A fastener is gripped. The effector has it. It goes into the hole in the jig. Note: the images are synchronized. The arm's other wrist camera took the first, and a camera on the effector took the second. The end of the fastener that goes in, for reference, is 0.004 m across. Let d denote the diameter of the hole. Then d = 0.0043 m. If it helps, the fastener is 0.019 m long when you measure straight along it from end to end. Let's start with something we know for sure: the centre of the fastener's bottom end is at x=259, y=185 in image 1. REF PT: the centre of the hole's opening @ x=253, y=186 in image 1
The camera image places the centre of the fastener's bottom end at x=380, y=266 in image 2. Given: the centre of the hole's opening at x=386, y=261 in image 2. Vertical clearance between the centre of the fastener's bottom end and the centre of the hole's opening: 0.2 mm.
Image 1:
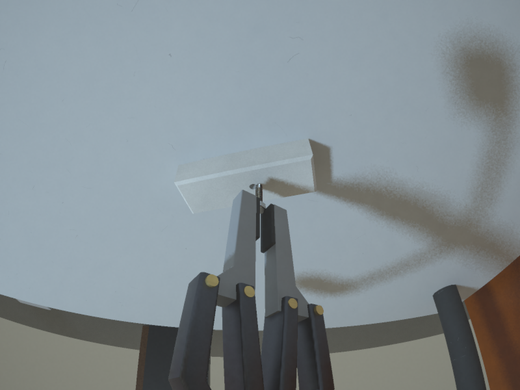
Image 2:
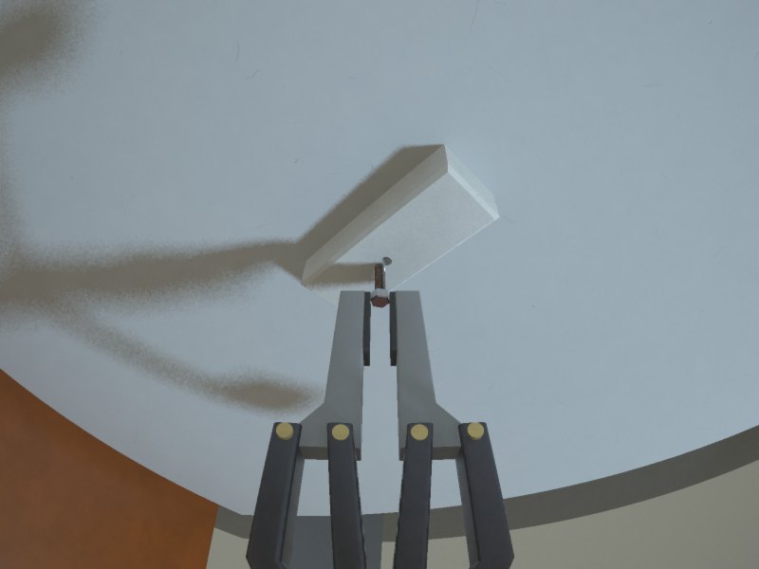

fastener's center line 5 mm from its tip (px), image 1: x=259, y=191
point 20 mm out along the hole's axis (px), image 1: x=254, y=213
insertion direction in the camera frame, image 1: [-0.04, -0.73, 0.68]
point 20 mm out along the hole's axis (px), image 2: x=383, y=299
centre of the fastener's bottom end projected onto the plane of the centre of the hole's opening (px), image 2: x=380, y=266
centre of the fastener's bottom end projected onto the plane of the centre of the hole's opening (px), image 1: x=259, y=185
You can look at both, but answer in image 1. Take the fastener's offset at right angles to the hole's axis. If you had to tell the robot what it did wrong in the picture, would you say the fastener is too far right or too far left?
I'd say it's too far right.
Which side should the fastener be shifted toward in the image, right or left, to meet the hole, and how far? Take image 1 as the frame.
Left, 3.3 mm
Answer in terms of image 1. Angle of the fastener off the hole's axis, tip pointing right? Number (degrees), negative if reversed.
2
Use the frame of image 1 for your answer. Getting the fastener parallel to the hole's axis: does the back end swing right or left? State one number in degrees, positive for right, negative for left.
2
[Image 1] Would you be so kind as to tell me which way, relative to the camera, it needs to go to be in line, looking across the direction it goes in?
Away from the camera
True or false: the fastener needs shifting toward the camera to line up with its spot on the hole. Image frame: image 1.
False
